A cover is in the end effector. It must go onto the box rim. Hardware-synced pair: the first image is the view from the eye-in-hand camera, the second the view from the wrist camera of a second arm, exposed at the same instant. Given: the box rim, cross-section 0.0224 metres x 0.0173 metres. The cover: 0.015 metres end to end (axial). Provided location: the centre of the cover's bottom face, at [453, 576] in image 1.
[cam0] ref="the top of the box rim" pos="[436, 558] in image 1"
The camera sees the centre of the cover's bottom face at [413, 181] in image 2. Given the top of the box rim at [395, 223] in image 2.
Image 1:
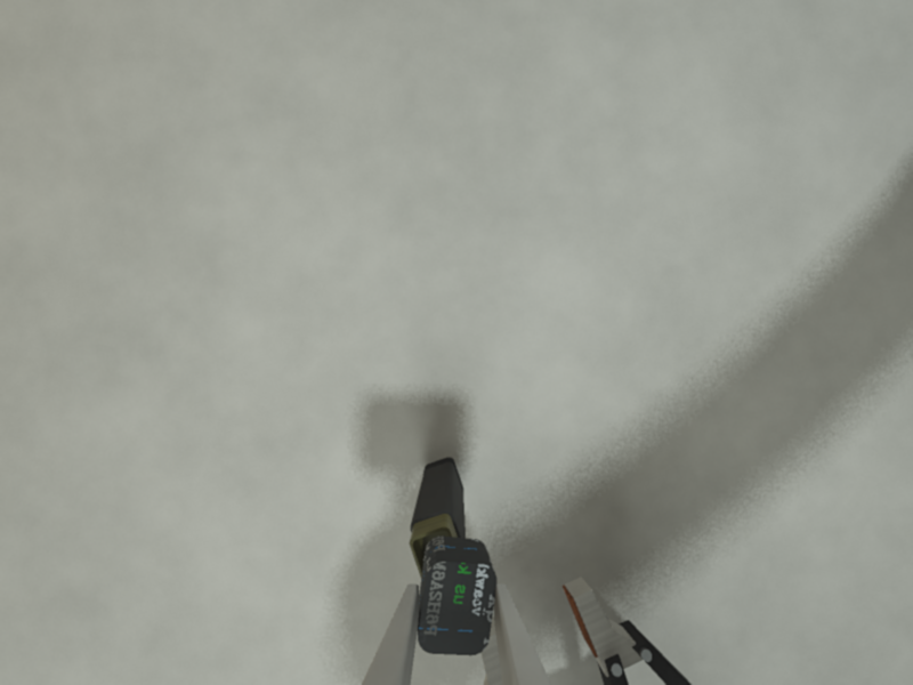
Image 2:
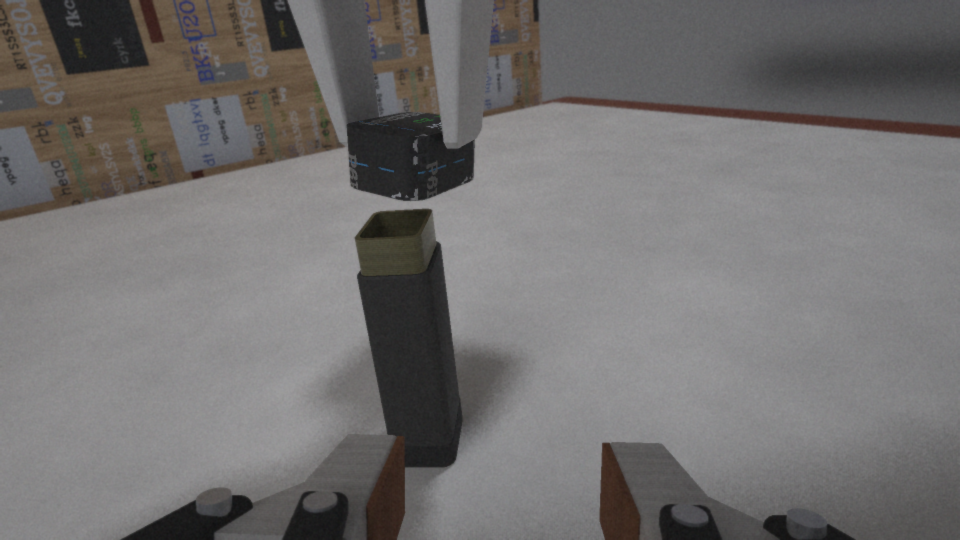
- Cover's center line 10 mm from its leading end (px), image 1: [456, 597]
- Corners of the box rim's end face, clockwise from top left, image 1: [407, 539], [448, 525], [466, 577], [425, 591]
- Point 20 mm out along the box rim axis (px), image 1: [433, 599]
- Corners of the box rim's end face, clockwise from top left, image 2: [374, 211], [433, 208], [419, 237], [351, 240]
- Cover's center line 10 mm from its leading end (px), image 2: [413, 142]
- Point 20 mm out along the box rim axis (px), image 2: [383, 148]
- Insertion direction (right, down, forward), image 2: [0.09, 0.91, 0.41]
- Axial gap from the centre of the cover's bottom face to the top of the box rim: 1.1 cm
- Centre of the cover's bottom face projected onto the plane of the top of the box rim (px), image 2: [419, 223]
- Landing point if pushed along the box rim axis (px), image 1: [453, 555]

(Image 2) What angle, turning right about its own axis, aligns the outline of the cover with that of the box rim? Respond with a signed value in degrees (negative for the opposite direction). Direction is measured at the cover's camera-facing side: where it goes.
+27

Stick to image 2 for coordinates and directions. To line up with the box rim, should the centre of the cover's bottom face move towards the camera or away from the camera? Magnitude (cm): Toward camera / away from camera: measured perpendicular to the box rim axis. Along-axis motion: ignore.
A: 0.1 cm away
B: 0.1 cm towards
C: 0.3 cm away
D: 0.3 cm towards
C

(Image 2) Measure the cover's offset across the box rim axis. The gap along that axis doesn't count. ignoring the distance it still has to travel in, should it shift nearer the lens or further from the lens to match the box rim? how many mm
further from the lens, 3 mm

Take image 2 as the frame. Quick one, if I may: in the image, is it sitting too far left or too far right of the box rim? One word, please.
right

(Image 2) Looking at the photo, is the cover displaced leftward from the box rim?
No

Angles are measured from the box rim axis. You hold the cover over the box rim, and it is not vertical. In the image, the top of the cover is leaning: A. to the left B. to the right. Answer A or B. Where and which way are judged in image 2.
B

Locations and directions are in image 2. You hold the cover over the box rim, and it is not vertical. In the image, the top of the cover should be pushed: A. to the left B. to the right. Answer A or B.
A

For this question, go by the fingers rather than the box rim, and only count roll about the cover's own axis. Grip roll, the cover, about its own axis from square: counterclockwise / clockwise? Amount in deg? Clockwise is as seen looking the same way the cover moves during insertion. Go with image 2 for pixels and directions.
8° clockwise

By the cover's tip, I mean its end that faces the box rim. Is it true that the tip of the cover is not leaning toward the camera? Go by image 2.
Yes

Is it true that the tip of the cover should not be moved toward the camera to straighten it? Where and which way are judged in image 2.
No
